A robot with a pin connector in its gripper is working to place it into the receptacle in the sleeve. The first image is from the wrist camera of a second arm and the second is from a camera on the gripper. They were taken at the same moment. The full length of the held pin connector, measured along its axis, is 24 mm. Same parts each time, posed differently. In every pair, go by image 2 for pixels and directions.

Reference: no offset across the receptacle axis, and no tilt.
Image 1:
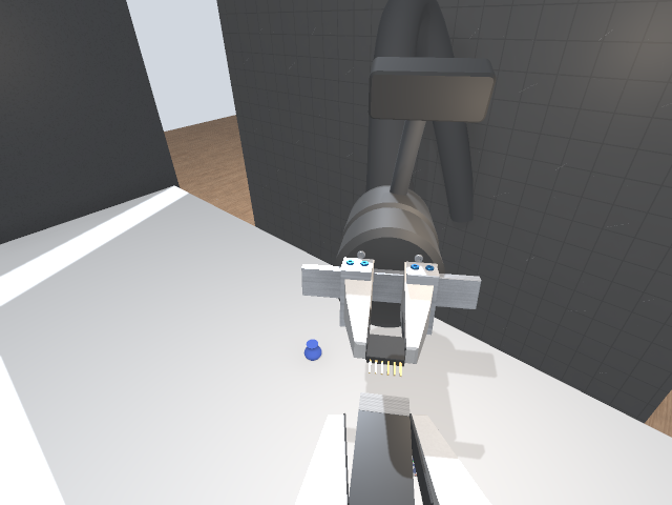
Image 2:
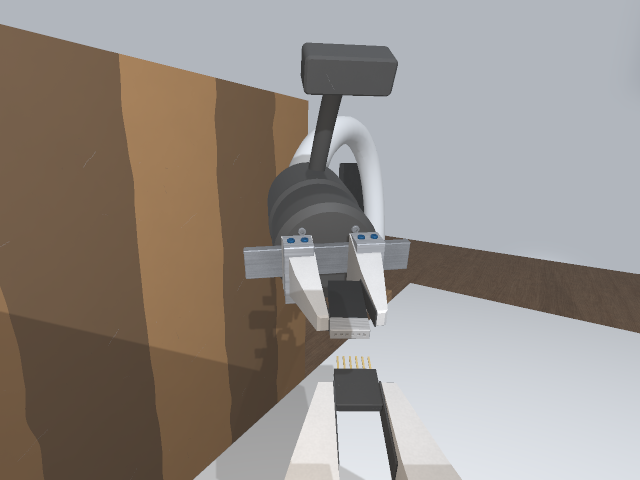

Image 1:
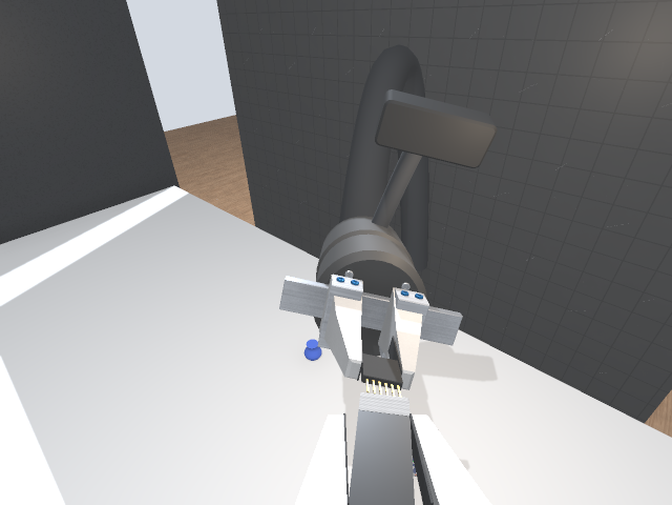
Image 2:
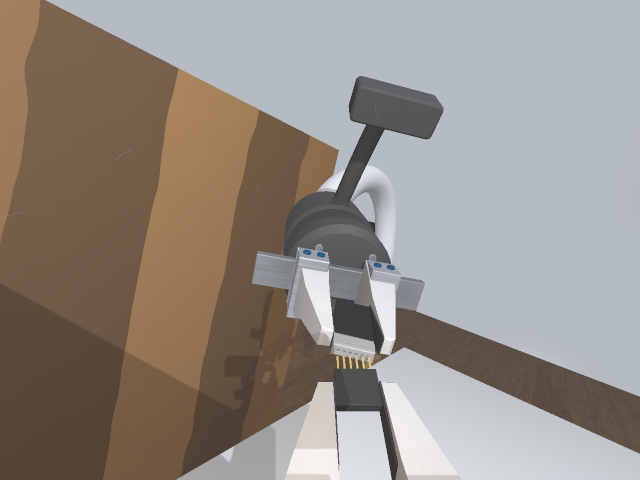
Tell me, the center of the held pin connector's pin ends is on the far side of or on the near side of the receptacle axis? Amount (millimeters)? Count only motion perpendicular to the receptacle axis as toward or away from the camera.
0.1 mm to the far side

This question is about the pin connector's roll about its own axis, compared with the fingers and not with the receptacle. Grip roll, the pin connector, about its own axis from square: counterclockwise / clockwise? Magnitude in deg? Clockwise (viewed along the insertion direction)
0 degrees

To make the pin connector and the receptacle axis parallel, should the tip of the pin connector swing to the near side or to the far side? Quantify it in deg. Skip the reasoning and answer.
9 degrees to the far side
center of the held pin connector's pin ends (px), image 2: (352, 356)
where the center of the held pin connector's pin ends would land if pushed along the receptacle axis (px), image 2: (352, 354)

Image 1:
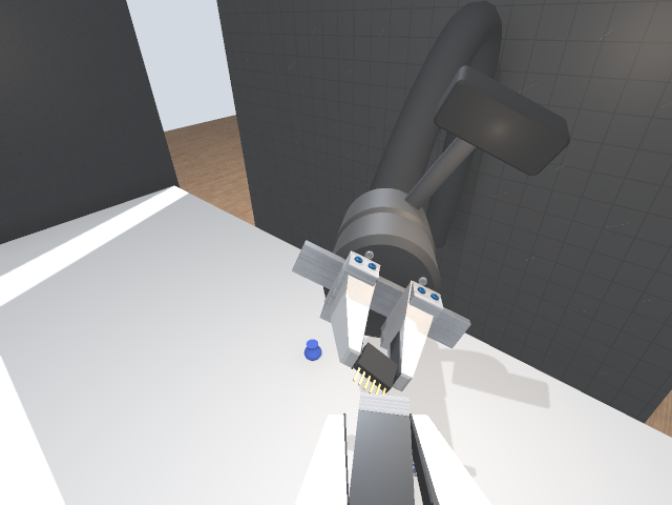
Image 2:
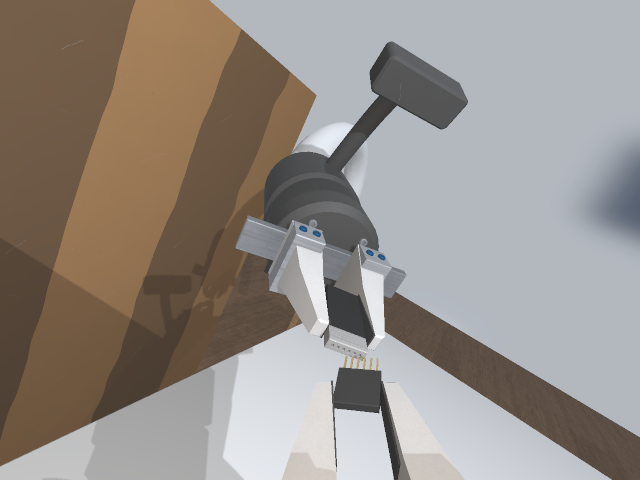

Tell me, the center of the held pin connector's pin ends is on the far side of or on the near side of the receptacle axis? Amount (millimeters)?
2.8 mm to the far side

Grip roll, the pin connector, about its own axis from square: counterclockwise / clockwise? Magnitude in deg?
6 degrees counterclockwise

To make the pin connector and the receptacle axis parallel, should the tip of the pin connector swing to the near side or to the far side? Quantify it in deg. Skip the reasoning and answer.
2 degrees to the near side
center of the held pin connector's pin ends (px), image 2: (362, 357)
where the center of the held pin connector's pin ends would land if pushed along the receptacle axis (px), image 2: (361, 353)

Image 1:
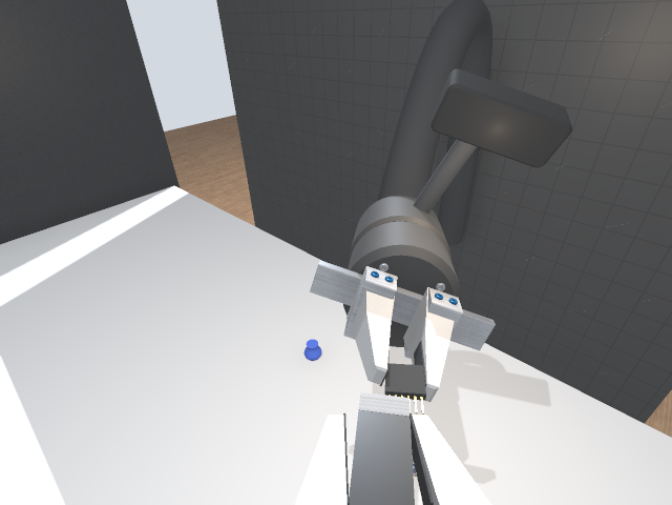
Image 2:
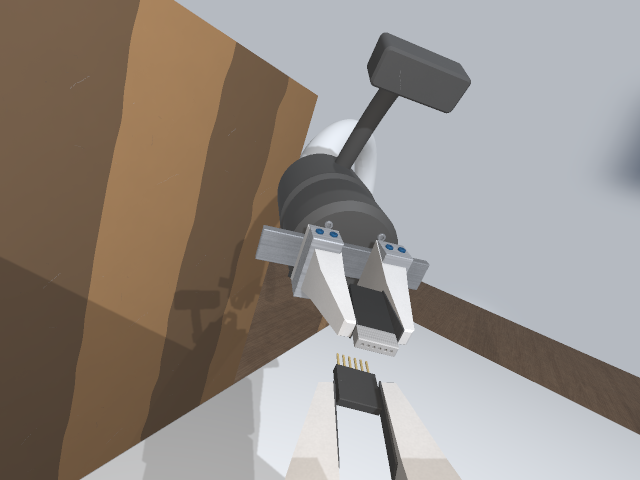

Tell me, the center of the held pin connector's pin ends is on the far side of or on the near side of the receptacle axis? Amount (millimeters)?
1.8 mm to the far side

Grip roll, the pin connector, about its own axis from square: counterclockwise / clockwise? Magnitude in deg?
19 degrees clockwise

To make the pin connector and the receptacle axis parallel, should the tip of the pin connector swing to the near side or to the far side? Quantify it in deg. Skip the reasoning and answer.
2 degrees to the near side
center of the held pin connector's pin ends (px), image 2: (351, 357)
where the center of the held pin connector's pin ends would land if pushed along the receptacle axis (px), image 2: (351, 355)
